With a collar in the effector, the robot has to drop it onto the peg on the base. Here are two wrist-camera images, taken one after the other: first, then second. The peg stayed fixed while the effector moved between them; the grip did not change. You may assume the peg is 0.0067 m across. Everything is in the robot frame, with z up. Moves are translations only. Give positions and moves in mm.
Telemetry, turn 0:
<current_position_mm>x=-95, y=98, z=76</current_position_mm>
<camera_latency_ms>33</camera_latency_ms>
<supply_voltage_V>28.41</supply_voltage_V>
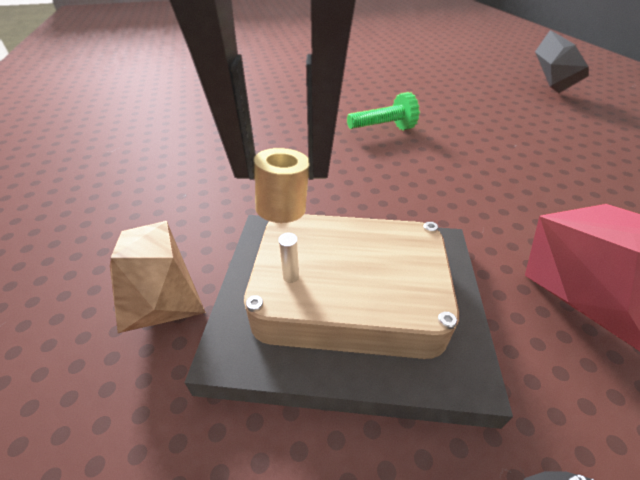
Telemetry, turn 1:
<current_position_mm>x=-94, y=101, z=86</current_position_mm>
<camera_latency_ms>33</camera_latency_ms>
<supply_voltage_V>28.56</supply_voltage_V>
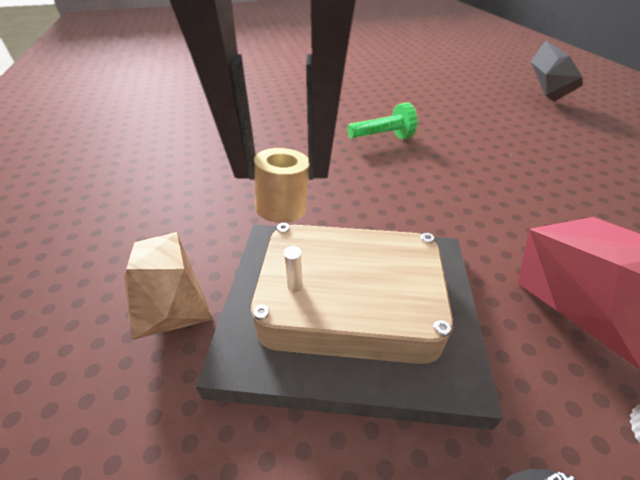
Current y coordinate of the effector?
101

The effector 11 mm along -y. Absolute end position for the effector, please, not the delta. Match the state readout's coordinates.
x=-94, y=90, z=86

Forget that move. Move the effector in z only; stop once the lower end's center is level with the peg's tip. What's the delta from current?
x=0, y=0, z=-25
